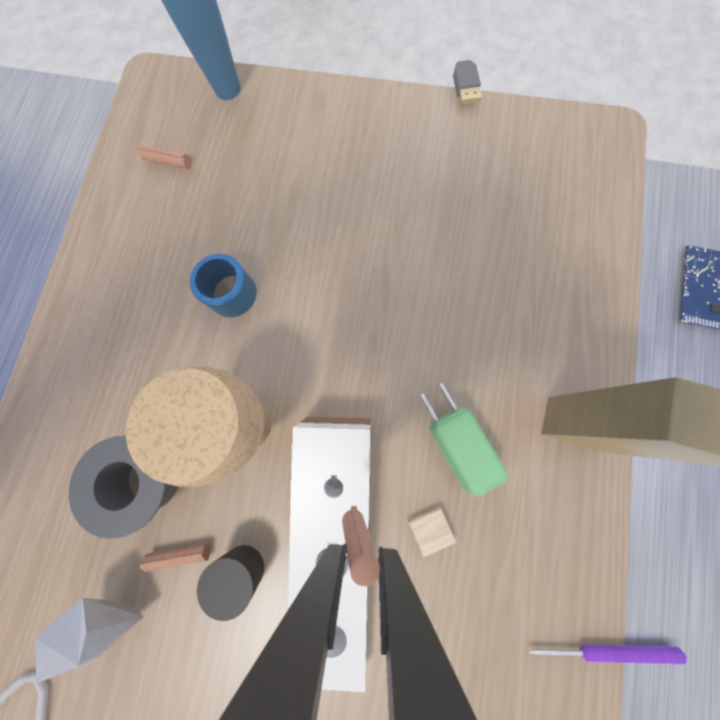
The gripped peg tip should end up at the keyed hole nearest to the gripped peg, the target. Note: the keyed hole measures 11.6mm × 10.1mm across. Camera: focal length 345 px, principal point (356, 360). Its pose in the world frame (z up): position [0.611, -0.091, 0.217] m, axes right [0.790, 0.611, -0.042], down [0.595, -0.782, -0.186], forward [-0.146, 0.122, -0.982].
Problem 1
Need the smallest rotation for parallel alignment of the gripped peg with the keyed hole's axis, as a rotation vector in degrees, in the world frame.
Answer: [5, -8, -1]

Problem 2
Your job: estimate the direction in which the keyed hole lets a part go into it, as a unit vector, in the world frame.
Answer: [-0.09, 0.12, -0.99]

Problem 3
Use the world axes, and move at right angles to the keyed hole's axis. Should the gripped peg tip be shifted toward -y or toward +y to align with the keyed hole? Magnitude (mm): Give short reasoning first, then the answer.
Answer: Move to the right ≈ -11.8 mm, along [0.91, 0.41, -0.03]
Move away from the viewer ≈ 2.0 mm, along [0.40, -0.90, -0.15]
y: -11.8 × 0.41 + 2.0 × -0.9 = -6.6 mm
=> -y, 6.6 mm

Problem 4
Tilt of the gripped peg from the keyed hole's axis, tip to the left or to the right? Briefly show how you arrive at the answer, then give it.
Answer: Tip at (352, 520)
30 mm back along its center line: (362, 561)
If it were straight, that would be at (347, 561)
The difference has a component of 15.2 px to the right
At about 3.17 px/mm, that's 15.2 / 3.17 = 4.8 mm
Its back end leans asin(4.8 / 30) = 9° that way, so its tip points to the left
=> Left

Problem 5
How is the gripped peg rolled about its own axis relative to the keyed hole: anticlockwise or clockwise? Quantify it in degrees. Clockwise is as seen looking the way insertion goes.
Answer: Clockwise, 2 degrees
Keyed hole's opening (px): (333, 488)
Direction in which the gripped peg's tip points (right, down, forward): [-0.12, 0.03, 0.99]
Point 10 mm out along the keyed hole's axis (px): (331, 495)
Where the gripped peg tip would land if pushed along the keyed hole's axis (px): (357, 489)
